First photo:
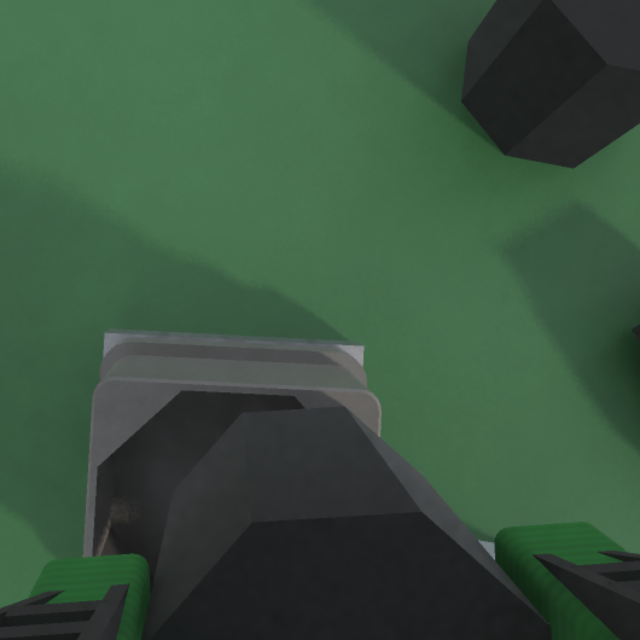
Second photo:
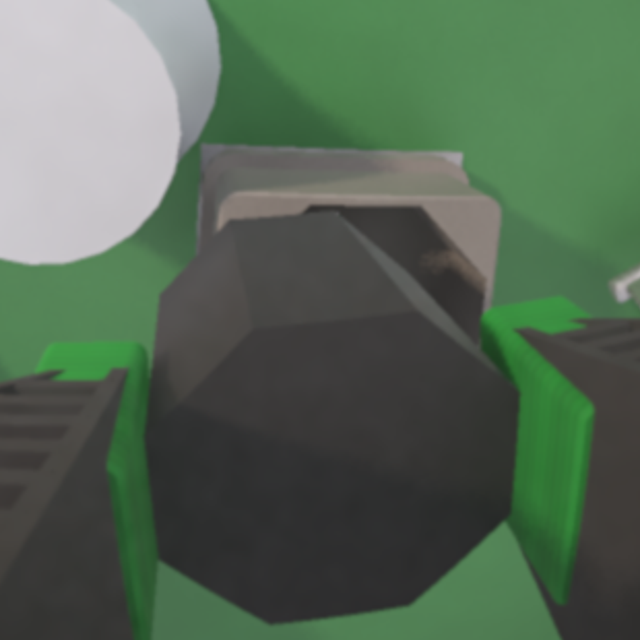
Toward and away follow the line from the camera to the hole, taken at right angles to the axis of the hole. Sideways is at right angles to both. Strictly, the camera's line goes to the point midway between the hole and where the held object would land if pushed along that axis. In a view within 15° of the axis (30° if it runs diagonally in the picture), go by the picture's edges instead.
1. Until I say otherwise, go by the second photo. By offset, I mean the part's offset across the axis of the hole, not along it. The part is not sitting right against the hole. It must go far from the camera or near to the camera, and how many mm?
Far from the camera, by 4 mm.
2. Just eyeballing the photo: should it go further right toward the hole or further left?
It should go further right.
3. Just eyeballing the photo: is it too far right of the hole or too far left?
It's too far left.
